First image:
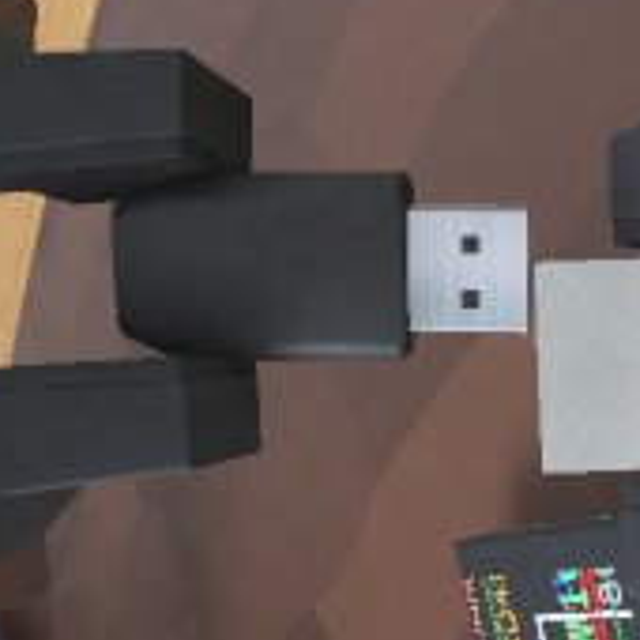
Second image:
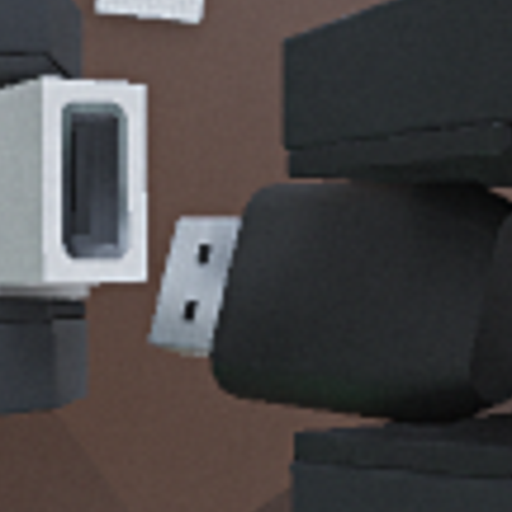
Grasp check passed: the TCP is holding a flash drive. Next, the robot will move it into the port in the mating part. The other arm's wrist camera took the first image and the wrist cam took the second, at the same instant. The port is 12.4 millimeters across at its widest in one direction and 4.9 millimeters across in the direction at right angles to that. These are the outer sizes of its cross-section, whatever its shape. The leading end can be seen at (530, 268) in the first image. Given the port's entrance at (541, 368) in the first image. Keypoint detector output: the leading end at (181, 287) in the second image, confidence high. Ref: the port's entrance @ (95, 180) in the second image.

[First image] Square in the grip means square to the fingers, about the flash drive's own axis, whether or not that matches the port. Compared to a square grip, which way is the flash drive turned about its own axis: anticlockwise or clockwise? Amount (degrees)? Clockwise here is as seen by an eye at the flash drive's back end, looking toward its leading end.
Clockwise, 15.7°
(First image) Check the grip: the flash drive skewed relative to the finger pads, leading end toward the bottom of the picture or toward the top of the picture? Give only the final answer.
Down
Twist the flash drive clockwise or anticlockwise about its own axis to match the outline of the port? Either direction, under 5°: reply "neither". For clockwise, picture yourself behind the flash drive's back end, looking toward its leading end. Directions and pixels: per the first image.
Anticlockwise
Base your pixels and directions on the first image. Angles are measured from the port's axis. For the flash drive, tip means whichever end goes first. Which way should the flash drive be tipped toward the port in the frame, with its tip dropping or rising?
rising
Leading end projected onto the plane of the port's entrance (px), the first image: (541, 267)
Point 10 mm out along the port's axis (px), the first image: (432, 372)
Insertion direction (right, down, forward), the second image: [-0.64, -0.01, 0.77]
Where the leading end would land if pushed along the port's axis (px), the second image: (175, 287)
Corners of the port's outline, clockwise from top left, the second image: (70, 111), (117, 114), (119, 248), (72, 248)
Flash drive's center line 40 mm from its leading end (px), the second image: (489, 305)
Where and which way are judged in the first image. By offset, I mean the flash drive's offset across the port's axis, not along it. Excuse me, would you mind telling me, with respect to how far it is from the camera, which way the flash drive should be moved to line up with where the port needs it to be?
Nearer the camera
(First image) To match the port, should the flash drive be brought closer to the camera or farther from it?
Closer
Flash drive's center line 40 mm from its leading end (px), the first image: (143, 267)
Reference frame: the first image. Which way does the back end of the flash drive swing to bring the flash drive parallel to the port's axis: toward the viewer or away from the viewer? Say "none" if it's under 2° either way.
none
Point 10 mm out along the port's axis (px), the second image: (154, 171)
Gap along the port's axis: 1.0 mm
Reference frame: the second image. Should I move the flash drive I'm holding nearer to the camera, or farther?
I should move it nearer.
